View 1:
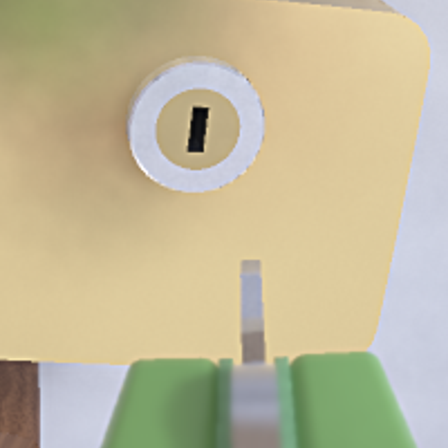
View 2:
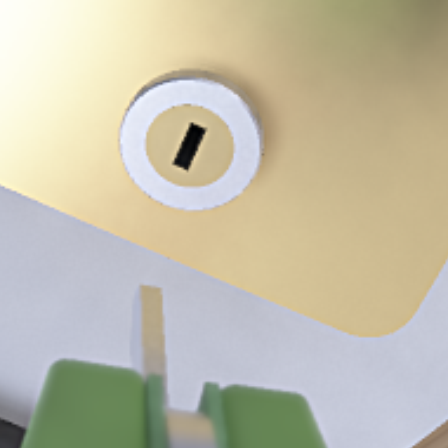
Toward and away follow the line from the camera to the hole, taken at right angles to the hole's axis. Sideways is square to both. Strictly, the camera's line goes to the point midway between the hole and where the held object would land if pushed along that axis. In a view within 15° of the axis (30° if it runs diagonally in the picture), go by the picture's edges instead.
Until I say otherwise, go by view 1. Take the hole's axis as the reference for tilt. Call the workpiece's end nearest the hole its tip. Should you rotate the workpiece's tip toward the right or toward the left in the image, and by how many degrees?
Toward the left, 11°
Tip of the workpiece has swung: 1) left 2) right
2
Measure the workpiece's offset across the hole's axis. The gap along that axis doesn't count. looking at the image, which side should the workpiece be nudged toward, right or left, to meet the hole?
right
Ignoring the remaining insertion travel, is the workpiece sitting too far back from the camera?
Yes.
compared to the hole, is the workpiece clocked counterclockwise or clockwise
counterclockwise
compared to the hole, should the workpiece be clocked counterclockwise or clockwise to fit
clockwise
